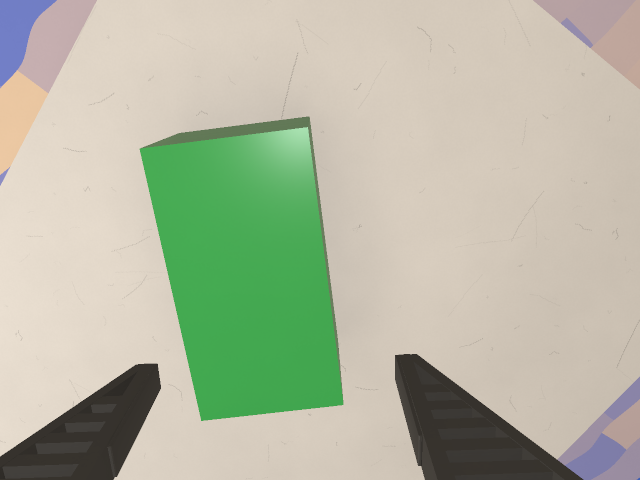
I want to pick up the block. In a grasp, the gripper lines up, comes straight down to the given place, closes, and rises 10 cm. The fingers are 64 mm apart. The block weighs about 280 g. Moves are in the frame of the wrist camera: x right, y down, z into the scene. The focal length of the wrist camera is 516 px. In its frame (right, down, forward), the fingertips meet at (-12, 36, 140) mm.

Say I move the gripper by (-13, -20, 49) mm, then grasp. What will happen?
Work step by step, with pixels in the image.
Open fingertips: (166, 286) and (340, 280)
Their height above the table: 47 mm
Way in: clear.
The fingers overlap it by 5 mm from their tips.
Width at the pads: 56 mm
Once gripped, the pads press on it about 5° from head-on.
Weight: about 280 g
Center of mass: (257, 262), 2 mm horizontally from the middle of where it's gripped
The pads can hold that.
Answer: It's held firmly, and lifts cleanly.

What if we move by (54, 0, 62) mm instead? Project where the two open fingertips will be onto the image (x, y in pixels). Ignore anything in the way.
(345, 334) and (509, 328)
